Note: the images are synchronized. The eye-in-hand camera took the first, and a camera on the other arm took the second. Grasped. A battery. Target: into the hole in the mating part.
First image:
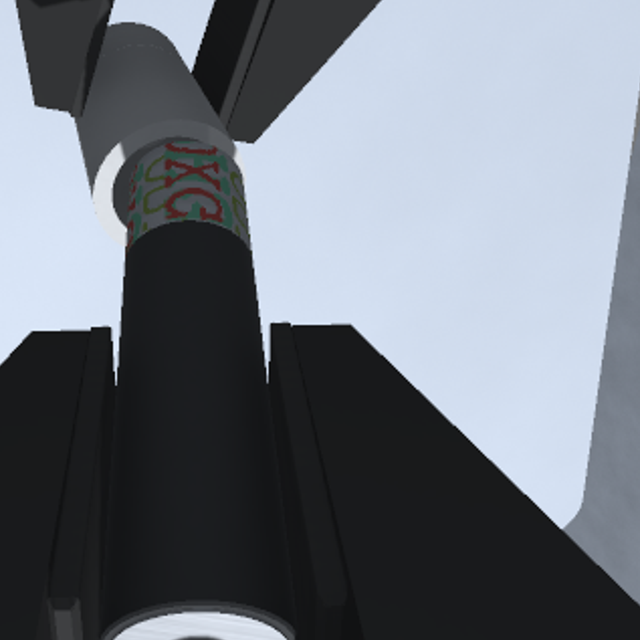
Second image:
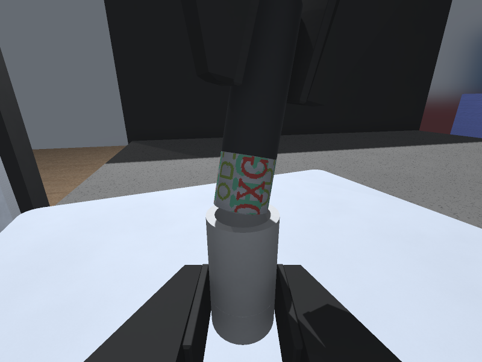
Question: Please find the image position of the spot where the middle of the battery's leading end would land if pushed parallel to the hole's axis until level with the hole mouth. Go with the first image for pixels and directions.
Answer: (181,172)
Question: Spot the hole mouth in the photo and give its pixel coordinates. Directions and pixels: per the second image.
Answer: (242,213)
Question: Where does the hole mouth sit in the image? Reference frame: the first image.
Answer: (171,189)
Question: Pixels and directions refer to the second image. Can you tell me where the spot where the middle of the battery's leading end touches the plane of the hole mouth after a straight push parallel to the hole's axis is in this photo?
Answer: (240,217)
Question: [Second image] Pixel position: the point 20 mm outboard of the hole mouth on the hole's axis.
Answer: (242,141)
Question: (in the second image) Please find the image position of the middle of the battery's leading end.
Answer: (240,208)
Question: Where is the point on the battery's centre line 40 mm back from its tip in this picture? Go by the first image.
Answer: (195,509)
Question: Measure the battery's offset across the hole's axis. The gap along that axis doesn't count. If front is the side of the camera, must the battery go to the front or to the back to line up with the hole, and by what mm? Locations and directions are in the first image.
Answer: To the back, 2 mm.
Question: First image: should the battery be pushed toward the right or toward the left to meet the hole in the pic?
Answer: toward the left
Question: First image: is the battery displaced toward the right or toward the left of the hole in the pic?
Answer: toward the right
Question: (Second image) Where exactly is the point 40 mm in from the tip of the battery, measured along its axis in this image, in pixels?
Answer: (265,48)
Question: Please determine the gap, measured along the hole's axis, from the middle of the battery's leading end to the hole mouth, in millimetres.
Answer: 3 mm
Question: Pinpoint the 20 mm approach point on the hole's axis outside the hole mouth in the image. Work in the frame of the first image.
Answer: (211,288)
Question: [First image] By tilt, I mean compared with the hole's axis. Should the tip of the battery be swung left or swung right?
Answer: It should be swung left.
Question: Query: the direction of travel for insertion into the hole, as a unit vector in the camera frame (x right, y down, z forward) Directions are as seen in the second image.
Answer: [0.00, 0.94, 0.33]
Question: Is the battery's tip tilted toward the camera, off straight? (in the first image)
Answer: Yes.
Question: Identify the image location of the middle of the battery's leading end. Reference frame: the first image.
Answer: (186,184)
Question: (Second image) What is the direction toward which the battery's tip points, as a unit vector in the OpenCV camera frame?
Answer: [-0.15, 0.98, 0.11]
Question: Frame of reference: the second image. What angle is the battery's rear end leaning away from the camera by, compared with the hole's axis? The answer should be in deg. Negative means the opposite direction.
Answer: +13
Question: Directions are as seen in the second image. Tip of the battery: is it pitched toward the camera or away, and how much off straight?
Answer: Toward, 13°
